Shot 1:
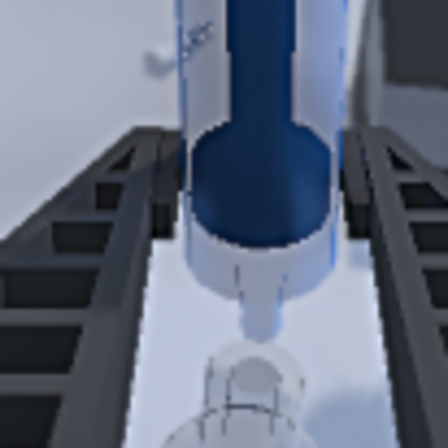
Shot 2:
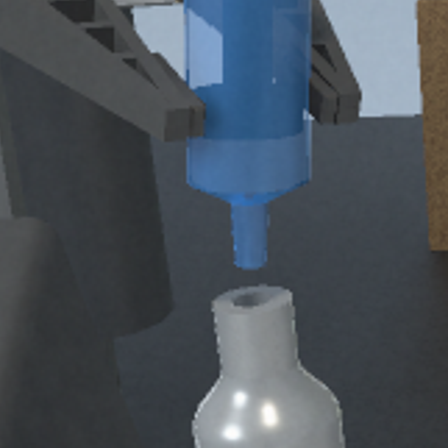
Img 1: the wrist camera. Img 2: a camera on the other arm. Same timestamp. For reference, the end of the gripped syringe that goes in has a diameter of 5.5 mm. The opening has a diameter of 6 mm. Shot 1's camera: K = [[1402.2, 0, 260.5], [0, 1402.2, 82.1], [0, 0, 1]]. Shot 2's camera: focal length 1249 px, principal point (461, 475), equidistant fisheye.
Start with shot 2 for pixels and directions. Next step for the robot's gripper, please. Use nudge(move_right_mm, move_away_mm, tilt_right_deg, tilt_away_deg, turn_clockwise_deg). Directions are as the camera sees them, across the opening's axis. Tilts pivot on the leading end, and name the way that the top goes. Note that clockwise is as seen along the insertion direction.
nudge(-0.4, 1.6, -5, -2, 0)
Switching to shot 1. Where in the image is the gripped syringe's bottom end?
(260, 329)
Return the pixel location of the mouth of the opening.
(254, 375)
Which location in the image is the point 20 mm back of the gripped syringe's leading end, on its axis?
(260, 197)
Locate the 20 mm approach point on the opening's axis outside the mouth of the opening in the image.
(270, 249)
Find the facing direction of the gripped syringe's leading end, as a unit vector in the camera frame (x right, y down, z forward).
[0.00, 0.82, 0.58]
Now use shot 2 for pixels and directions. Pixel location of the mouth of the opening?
(252, 299)
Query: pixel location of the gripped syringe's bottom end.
(251, 264)
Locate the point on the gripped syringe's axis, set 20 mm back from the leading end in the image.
(248, 126)
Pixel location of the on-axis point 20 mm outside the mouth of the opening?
(237, 167)
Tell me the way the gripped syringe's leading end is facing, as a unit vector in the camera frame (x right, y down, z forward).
[-0.03, 0.90, 0.43]
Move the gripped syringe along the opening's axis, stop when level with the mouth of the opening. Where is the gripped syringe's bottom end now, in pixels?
(255, 303)
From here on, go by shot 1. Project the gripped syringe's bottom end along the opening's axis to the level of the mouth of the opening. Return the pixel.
(256, 365)
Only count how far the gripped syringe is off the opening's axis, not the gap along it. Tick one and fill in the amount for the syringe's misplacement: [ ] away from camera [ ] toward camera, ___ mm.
Away from camera, 1.7 mm
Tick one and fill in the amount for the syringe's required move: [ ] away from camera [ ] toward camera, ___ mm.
Toward camera, 1.7 mm
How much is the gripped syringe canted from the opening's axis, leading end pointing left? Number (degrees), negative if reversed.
-5
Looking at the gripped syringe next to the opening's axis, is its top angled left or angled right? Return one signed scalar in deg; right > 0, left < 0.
-5
